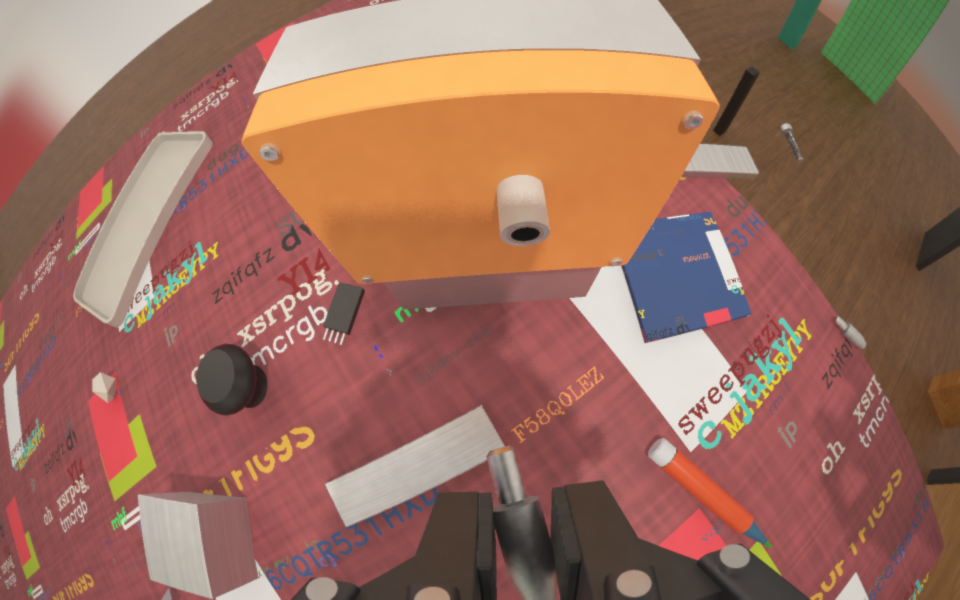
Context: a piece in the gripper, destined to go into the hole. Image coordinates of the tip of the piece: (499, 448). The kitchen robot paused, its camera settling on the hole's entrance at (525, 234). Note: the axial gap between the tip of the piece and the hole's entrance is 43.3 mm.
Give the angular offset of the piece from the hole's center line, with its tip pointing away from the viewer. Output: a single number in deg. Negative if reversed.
-2

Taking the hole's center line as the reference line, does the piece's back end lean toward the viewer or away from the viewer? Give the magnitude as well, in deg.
2 degrees away

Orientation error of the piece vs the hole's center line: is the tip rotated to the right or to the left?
left

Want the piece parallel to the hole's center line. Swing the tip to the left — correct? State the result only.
no

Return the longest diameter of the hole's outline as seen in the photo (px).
29

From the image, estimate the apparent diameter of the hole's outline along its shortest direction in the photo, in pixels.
14

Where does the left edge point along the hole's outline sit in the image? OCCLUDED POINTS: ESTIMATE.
(510, 235)

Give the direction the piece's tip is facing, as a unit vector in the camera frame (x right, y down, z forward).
[-0.25, -0.91, 0.32]

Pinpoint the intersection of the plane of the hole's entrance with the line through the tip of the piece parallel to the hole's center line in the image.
(486, 238)

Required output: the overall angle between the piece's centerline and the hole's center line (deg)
11
